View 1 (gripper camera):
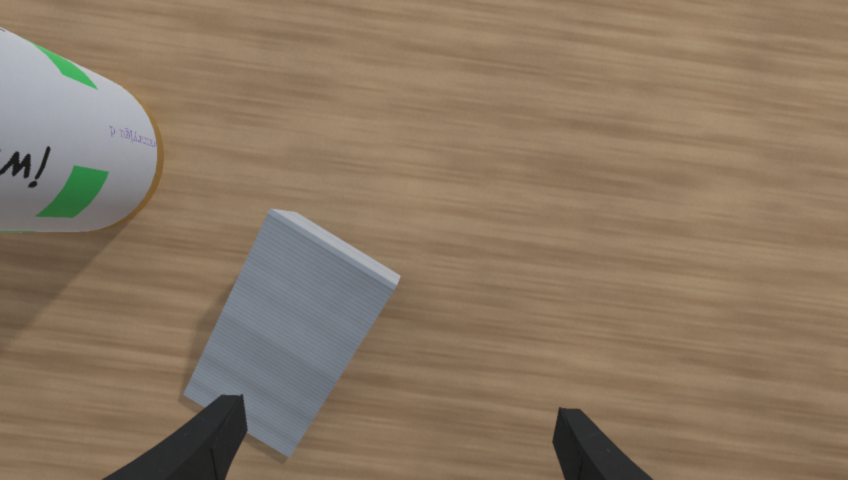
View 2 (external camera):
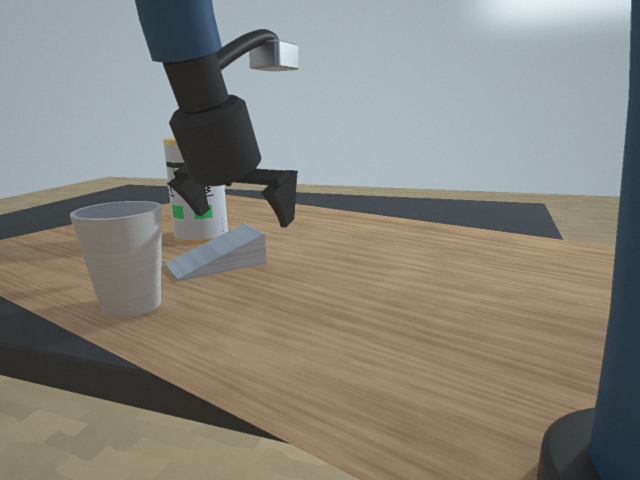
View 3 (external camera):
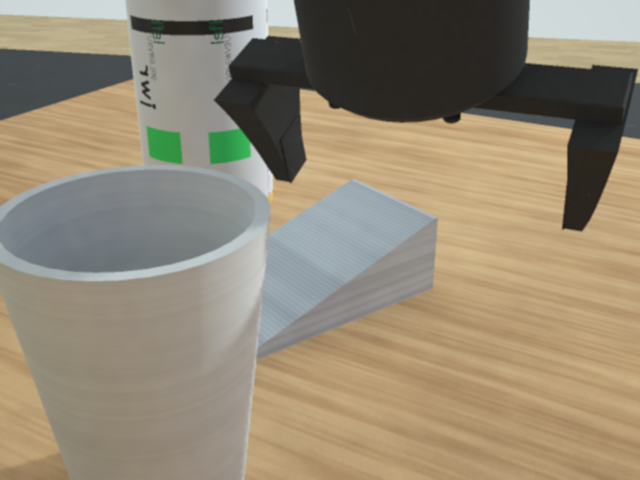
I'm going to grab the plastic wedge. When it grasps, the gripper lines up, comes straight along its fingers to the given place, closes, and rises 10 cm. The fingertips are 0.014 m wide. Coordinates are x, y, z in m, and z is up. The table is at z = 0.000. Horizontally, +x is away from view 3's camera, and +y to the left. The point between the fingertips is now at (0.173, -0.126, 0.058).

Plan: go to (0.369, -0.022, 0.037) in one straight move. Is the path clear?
No
